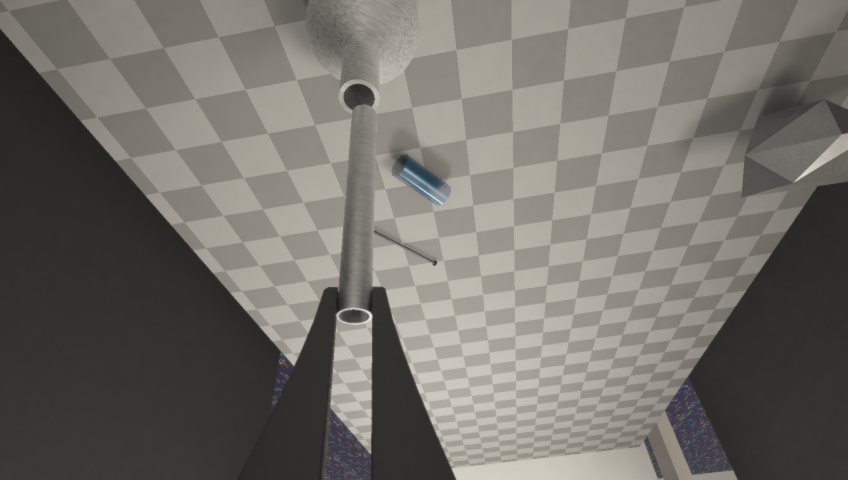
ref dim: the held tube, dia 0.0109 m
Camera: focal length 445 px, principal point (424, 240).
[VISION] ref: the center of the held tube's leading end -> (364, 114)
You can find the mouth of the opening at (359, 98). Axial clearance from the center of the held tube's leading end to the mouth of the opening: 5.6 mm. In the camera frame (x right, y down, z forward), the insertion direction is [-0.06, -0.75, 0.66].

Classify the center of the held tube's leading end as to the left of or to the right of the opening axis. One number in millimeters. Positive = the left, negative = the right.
-3
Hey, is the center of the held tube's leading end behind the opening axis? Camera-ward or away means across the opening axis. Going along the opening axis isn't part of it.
yes
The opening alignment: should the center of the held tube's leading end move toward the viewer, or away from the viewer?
toward
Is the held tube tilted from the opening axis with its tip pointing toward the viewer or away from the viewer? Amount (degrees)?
toward, 5°
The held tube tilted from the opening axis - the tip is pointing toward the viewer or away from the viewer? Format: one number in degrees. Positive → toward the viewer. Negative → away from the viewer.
5
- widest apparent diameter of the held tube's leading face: 25 px
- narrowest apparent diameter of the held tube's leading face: 20 px
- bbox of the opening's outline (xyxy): [343, 83, 374, 111]
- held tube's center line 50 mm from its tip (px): (360, 199)
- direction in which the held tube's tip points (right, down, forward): [-0.05, -0.80, 0.60]
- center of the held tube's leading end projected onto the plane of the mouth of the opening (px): (364, 107)
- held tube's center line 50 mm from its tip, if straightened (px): (360, 191)
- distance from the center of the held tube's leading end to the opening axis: 5 mm
